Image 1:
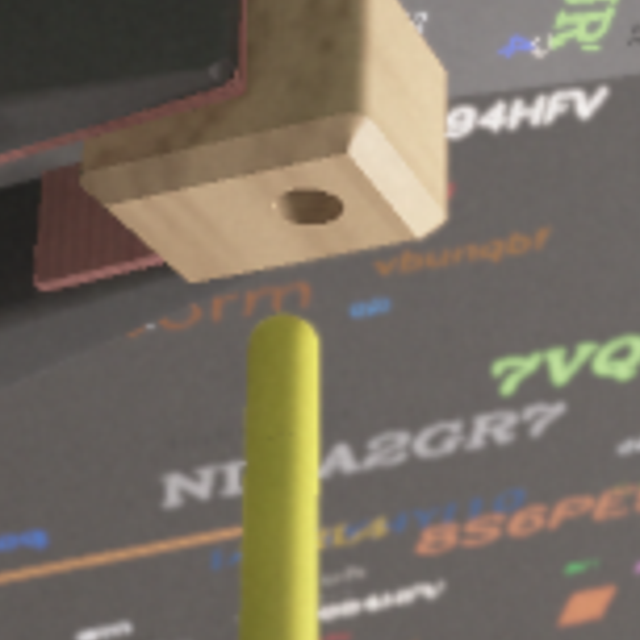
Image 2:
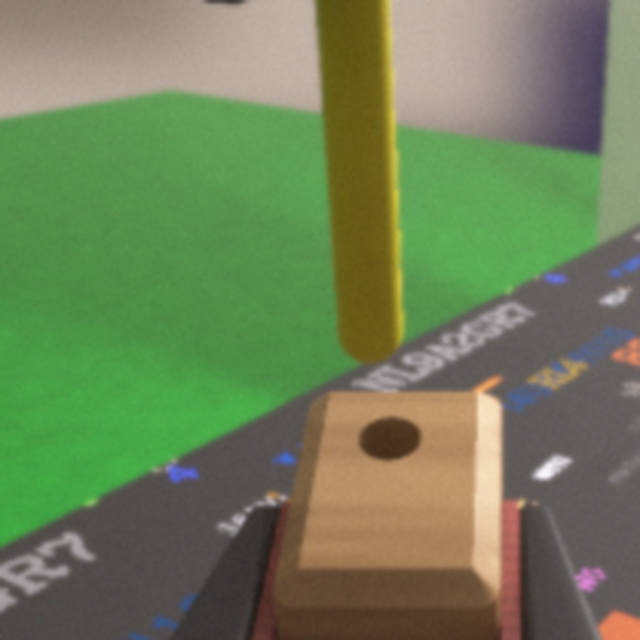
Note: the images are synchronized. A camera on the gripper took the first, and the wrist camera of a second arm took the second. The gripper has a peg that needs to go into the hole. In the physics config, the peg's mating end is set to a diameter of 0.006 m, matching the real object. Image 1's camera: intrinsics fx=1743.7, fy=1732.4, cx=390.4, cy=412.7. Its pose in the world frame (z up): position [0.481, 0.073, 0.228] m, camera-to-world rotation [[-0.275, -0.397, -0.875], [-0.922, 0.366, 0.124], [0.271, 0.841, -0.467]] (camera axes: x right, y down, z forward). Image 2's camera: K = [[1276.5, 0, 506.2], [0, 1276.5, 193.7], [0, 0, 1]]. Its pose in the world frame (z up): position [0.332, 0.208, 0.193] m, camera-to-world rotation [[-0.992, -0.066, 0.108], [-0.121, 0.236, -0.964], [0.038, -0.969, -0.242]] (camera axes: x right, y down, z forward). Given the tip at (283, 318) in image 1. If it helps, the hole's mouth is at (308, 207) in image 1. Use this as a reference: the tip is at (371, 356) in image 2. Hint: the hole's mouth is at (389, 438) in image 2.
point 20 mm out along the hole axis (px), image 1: (299, 412)
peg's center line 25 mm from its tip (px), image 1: (277, 595)
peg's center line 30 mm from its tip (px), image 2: (355, 63)
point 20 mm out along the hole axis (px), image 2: (379, 272)
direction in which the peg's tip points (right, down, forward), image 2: [-0.01, 0.87, 0.50]
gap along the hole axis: 11 mm
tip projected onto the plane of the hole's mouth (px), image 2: (377, 447)
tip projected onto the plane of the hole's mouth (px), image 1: (289, 204)

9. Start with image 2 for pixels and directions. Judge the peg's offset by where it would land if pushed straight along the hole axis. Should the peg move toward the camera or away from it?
away

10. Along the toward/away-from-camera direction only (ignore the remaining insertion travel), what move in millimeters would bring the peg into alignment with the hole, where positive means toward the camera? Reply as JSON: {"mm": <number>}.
{"mm": -1}

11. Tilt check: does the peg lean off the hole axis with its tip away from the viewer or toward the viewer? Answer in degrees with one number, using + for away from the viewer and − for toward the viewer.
-1

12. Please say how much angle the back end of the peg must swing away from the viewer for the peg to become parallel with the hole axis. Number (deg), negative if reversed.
-1

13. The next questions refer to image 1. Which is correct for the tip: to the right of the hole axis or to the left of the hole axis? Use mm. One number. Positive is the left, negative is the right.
2

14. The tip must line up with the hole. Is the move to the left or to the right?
right
